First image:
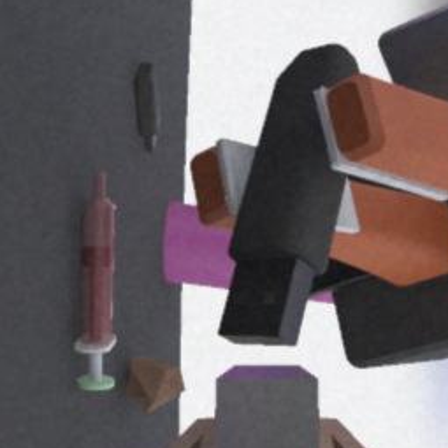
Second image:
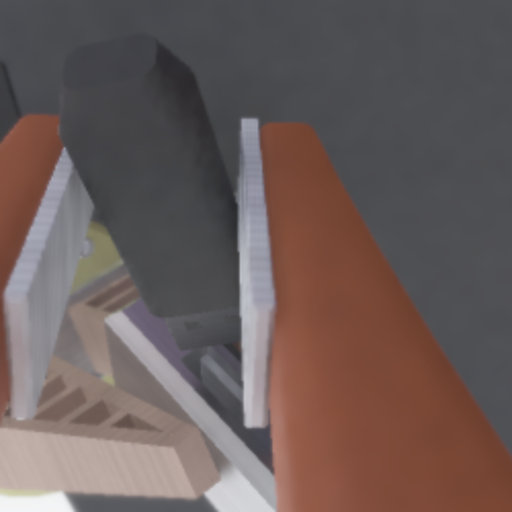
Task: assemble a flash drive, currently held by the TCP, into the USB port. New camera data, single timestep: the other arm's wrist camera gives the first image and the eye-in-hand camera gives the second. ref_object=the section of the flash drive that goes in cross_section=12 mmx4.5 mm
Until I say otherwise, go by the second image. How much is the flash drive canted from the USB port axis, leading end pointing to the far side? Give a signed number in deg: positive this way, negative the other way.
8
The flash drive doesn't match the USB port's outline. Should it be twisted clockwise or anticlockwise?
clockwise
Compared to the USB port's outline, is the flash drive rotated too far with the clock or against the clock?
against
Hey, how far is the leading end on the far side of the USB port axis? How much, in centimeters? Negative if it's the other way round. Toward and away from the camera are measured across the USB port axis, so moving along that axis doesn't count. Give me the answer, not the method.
0.19
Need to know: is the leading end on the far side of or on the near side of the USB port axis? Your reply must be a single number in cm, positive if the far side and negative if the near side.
0.19
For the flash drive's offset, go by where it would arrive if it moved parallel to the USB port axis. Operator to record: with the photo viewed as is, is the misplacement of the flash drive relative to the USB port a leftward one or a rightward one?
Rightward
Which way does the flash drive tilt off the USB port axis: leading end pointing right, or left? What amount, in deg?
11° right
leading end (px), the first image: (255, 341)
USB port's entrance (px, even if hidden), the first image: (267, 394)
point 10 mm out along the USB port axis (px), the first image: (267, 327)
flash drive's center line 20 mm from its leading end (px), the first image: (287, 215)
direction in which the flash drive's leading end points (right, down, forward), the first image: [-0.23, 0.94, -0.23]
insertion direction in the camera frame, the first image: [0.00, 0.97, -0.25]
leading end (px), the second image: (221, 330)
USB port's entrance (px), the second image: (219, 378)
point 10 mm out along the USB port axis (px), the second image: (217, 330)
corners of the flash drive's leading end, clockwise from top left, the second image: (179, 322), (264, 309), (266, 339), (179, 352)
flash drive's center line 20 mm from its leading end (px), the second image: (185, 242)
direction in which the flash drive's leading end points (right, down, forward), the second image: [0.23, 0.73, 0.64]
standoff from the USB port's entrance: 0.76 cm
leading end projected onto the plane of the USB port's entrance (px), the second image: (223, 366)
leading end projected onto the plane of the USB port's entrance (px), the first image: (255, 393)
